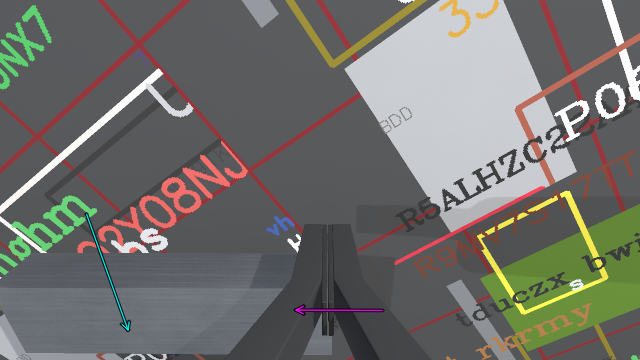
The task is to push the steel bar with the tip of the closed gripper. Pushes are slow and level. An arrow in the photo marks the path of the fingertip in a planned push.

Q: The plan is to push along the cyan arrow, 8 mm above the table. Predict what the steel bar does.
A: It slides, and turns counterclockwise by about 35° (seen from above).
